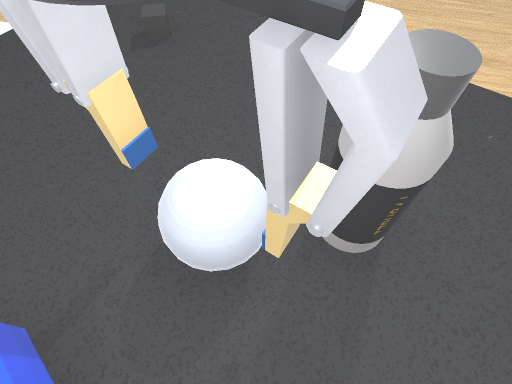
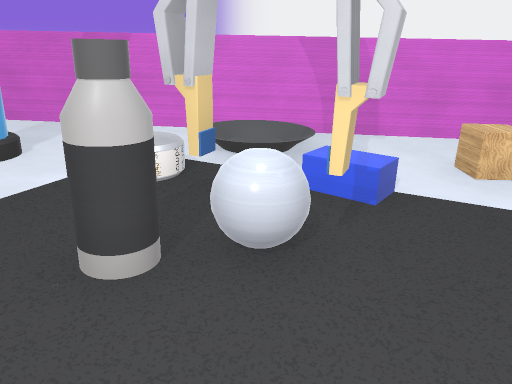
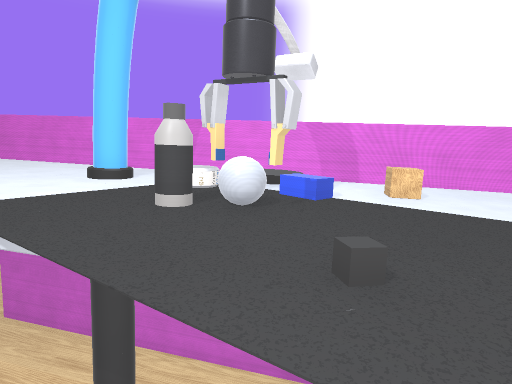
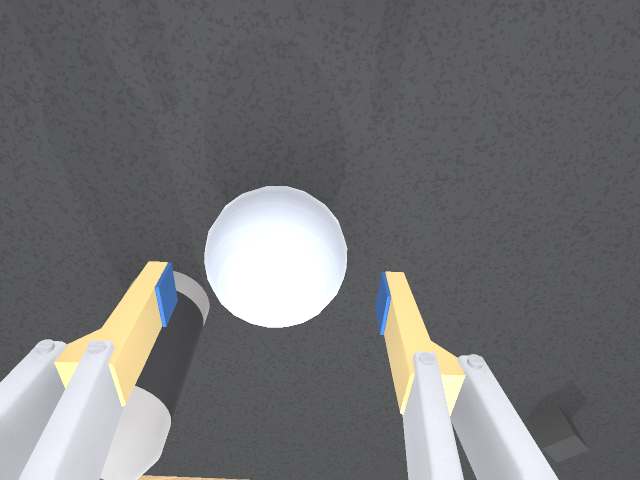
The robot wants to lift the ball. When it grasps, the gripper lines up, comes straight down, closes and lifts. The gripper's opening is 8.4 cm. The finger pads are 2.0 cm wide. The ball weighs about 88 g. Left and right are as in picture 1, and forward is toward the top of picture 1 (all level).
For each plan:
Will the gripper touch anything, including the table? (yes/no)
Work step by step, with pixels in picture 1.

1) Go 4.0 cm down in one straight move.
Path of the gripper's tip: (204, 192) to (213, 226)
Height above the table: 5.7 cm to 1.7 cm
Nothing is in the way.
Answer: no
